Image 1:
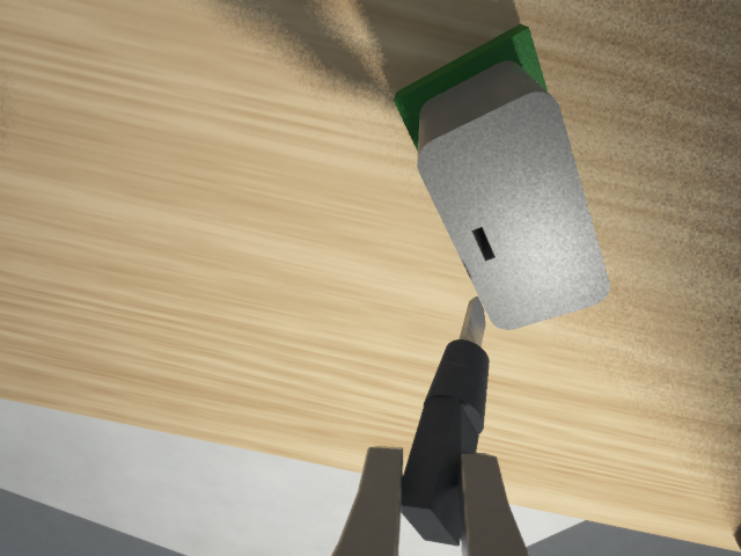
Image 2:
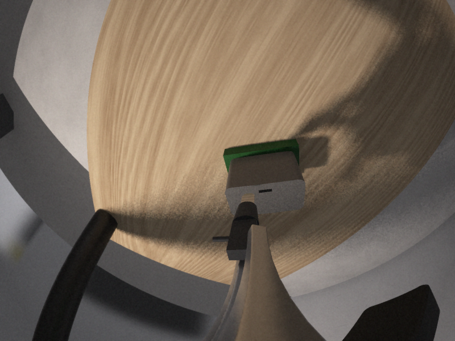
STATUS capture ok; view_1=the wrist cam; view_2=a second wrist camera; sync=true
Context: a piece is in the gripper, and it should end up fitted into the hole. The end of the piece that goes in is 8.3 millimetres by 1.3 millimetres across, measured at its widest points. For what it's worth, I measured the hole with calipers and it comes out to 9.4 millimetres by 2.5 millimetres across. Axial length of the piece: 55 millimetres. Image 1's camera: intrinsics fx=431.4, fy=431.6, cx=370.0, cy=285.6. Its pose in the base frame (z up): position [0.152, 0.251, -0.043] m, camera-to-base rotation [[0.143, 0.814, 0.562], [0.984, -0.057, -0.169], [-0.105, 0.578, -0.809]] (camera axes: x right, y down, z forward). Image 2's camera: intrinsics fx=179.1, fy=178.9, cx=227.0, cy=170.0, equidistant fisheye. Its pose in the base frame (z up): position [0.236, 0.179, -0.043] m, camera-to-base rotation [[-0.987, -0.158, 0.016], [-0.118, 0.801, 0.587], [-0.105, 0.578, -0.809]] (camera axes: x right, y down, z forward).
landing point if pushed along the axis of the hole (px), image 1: (477, 285)

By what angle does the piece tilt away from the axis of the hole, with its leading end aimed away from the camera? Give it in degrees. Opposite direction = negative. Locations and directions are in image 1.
-2

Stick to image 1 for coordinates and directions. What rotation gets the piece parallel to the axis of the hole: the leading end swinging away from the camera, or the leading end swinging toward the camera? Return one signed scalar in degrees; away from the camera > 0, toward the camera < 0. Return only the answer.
2
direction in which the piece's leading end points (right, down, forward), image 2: [0.15, -0.35, 0.93]
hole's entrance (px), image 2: (265, 191)
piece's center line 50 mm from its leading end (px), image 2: (242, 247)

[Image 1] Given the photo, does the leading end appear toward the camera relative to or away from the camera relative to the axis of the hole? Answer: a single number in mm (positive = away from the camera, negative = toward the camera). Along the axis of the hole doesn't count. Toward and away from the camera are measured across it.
12.2

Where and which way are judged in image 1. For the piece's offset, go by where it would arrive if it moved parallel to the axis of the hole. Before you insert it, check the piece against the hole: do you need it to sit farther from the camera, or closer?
Closer
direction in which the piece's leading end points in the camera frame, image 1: [0.33, -0.64, 0.70]
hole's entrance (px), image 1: (483, 244)
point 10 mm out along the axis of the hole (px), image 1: (488, 266)
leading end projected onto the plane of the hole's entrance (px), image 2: (248, 186)
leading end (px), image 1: (479, 303)

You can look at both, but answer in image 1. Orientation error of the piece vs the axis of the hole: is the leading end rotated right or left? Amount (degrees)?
right, 15°

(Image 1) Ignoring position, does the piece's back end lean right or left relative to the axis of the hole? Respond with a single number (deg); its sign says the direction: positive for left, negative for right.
15
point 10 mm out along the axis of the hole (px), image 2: (266, 200)
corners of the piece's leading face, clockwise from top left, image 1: (475, 296), (478, 296), (484, 309), (481, 309)

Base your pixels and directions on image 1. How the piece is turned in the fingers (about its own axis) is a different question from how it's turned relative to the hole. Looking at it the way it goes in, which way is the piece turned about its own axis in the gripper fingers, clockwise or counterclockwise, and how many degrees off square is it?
26° counterclockwise

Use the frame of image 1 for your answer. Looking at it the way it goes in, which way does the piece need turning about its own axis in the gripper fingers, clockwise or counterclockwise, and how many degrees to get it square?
26° clockwise

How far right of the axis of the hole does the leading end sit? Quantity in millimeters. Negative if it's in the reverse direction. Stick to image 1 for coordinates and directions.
-3.5

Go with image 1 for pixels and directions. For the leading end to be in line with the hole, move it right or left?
right
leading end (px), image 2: (248, 193)
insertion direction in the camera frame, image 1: [0.11, -0.58, 0.81]
